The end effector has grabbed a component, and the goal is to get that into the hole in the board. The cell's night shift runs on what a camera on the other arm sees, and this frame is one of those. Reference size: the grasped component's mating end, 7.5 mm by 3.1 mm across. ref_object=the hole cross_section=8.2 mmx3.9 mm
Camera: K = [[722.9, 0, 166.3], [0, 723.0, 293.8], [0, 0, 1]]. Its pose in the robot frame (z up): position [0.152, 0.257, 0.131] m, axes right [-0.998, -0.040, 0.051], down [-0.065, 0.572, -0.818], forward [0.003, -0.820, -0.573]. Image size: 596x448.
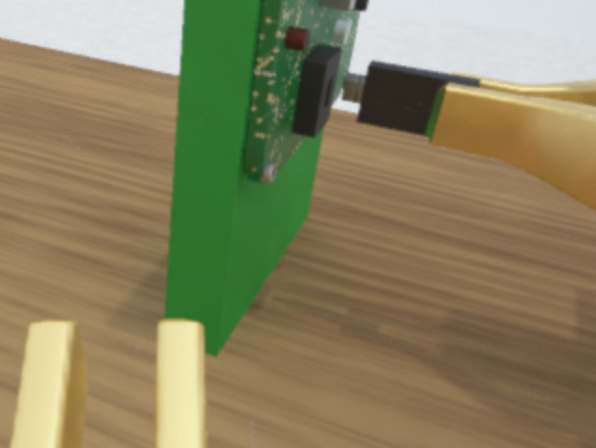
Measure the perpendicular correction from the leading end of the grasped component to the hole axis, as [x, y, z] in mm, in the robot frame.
[1.1, 2.6, -1.2]
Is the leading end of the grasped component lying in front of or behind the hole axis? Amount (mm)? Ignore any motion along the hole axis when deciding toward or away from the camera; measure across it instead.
Can't tell exactly from this view: probably between 6.0 mm in front and 5.0 mm behind. A closer look or another angle would help.
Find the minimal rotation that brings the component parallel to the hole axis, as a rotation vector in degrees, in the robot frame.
[0, 0, 0]
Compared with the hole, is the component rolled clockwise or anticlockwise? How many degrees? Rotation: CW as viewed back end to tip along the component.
Can't tell exactly from this view: probably between 8° clockwise and 22° anticlockwise. I'd look again from closer, or from another side.
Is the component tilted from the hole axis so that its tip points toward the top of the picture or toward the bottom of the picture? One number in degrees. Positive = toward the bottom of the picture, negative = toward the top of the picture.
0
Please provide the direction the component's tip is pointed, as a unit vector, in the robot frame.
[0.92, -0.38, 0.00]
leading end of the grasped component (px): (344, 87)
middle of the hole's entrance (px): (328, 92)
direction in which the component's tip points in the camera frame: [-0.91, -0.28, 0.32]
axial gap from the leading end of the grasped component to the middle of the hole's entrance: 3.3 mm
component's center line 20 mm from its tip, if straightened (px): (422, 102)
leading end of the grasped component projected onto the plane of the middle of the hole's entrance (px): (331, 85)
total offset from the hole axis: 3.0 mm
